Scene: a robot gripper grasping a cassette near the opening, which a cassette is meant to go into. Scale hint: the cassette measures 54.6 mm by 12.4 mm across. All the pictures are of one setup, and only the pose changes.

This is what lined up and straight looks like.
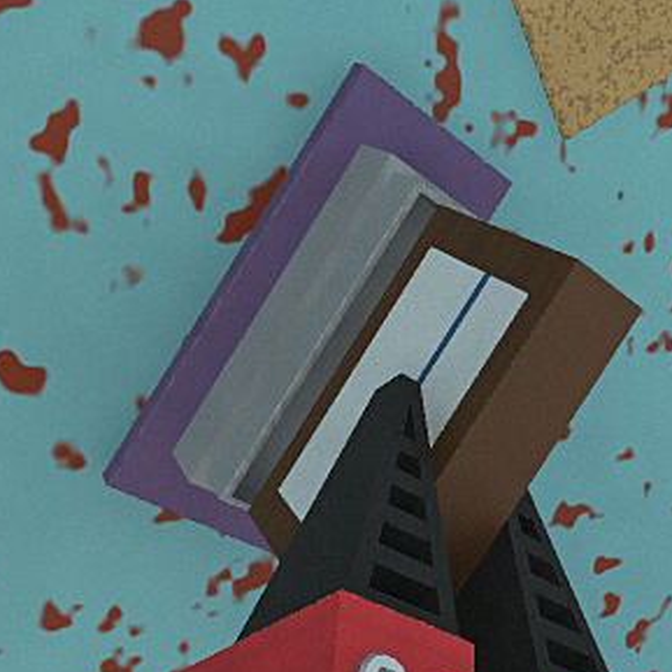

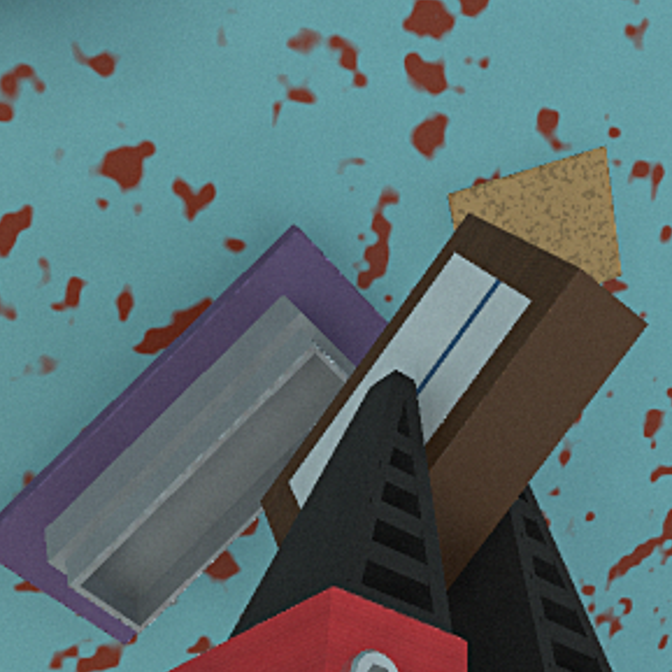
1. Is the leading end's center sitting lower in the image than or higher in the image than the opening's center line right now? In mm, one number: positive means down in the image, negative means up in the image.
-24.2
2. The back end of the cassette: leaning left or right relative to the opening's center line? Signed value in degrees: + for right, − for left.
-3.6

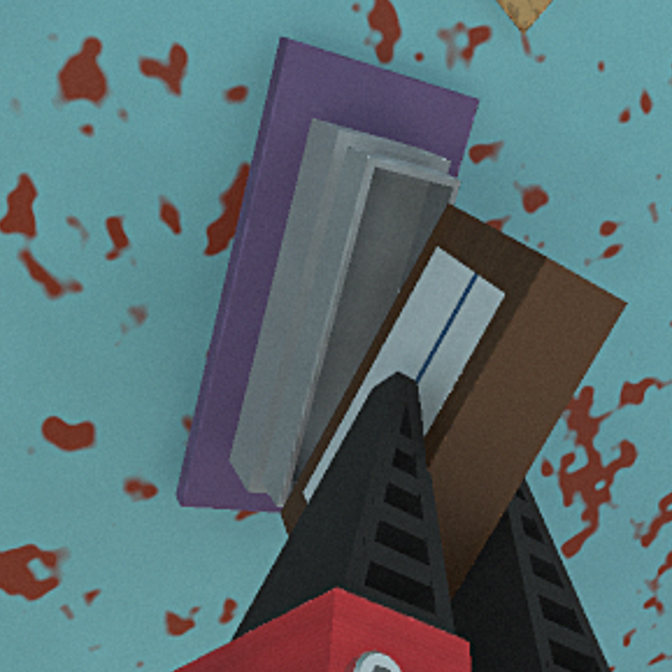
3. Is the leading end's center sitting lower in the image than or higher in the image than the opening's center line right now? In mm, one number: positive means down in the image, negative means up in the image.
2.3
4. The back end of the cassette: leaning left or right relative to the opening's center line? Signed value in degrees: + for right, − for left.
-7.7

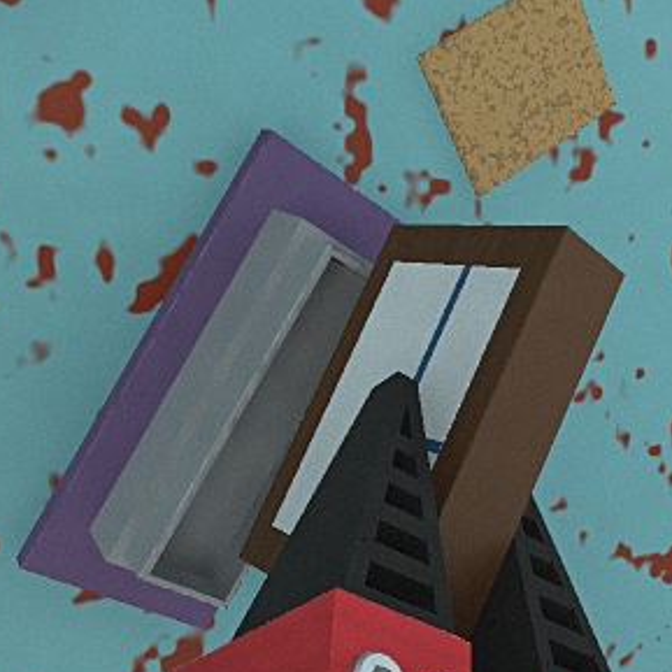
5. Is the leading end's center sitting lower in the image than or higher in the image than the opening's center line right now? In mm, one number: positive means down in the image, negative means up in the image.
-5.5
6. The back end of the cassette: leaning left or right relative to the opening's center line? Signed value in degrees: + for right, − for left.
7.9

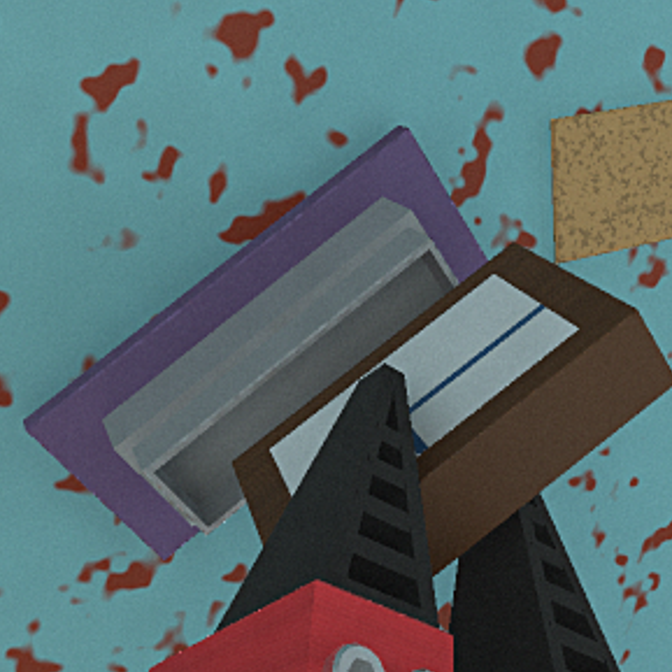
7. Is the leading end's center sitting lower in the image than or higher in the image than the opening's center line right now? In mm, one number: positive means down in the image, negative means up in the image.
-3.5
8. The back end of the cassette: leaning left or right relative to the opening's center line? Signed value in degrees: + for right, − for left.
-5.4

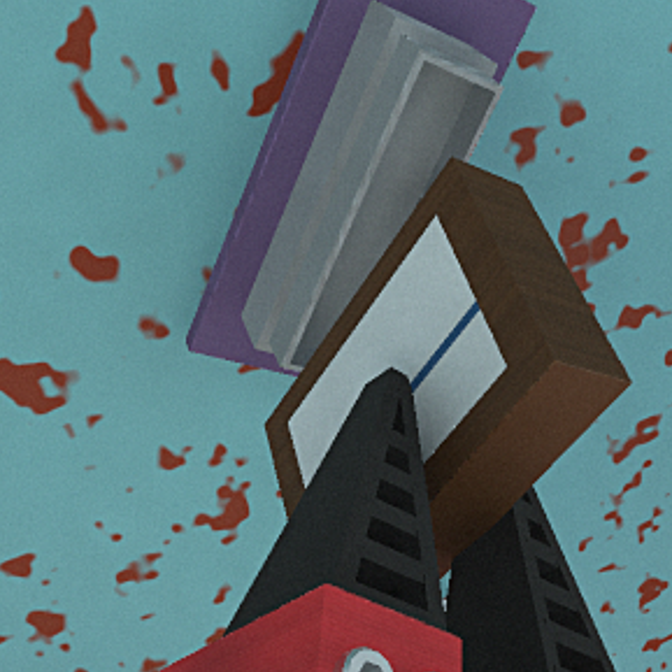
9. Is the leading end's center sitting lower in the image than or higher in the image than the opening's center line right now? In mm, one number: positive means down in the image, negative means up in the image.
1.3
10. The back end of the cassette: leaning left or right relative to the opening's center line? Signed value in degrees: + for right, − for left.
-2.7
